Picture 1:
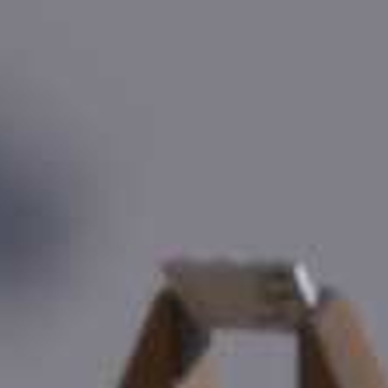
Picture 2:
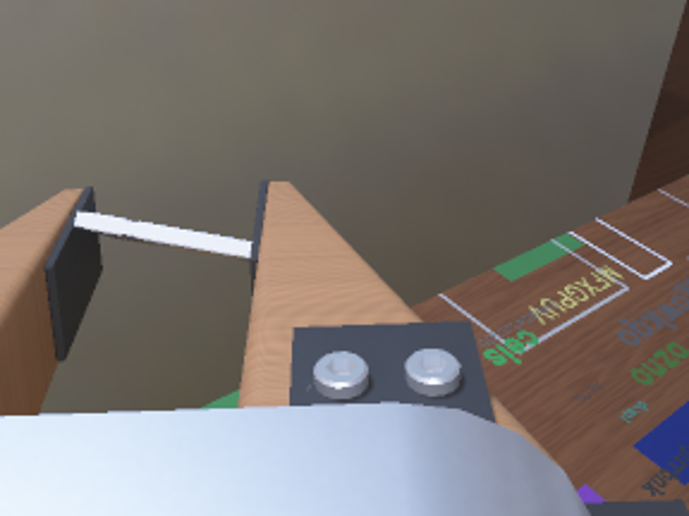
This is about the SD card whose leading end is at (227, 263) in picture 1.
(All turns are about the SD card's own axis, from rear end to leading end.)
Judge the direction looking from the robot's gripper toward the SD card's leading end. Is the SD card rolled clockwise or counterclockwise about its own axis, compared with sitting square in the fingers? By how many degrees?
clockwise, 12°
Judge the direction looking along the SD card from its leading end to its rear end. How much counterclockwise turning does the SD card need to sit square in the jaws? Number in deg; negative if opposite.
-12
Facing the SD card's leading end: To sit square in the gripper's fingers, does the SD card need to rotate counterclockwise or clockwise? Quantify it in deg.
clockwise, 12°
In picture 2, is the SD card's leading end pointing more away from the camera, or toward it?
away
